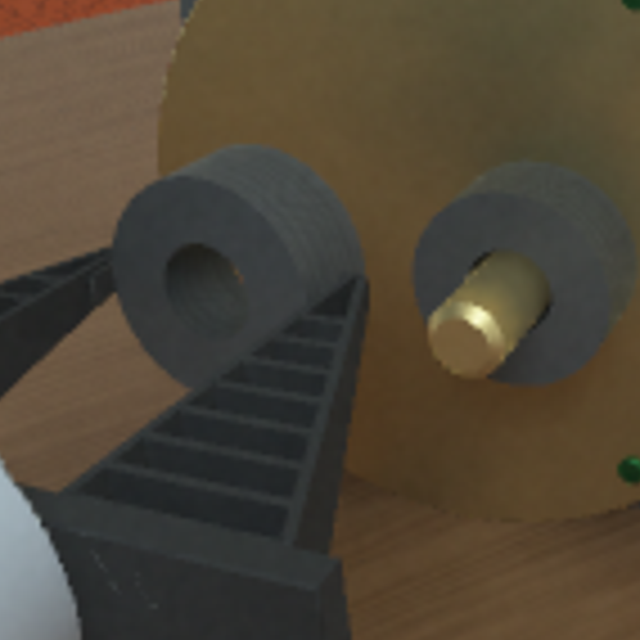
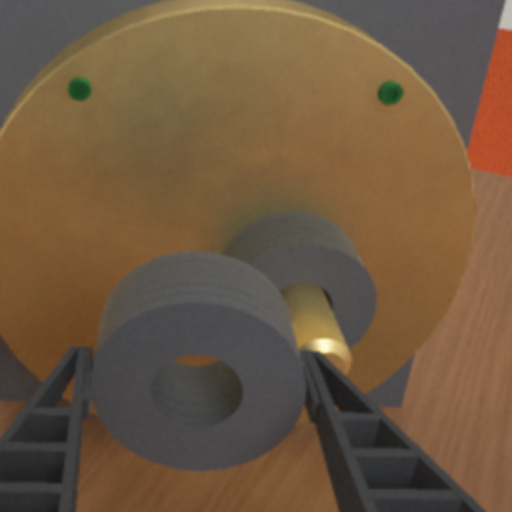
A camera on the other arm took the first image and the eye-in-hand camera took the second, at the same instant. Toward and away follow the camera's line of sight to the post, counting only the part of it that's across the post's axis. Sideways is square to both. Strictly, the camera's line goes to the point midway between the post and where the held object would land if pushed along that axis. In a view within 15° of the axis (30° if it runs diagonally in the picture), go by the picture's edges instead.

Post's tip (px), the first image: [461, 345]
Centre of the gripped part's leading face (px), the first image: [267, 253]
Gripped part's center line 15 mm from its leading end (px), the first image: [216, 285]
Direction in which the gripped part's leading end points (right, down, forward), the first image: [0.42, -0.43, 0.80]
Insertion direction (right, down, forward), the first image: [0.35, -0.47, 0.81]
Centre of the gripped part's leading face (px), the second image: [195, 333]
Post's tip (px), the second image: [322, 369]
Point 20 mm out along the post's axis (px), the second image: [346, 434]
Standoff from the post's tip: 10 mm
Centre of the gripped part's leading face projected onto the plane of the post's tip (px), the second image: [191, 306]
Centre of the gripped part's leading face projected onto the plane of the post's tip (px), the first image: [293, 233]
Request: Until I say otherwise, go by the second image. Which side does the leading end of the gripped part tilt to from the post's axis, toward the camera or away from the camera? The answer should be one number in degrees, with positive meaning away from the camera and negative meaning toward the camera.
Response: 2.7
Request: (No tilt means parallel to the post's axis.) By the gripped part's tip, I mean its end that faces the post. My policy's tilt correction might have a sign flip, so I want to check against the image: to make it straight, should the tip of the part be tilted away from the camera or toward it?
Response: The tip should be tilted toward the camera.
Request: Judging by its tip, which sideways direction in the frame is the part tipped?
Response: Right
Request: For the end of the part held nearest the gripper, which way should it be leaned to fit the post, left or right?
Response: right
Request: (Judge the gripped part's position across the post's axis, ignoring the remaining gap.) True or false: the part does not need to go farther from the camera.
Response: False
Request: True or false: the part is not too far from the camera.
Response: True
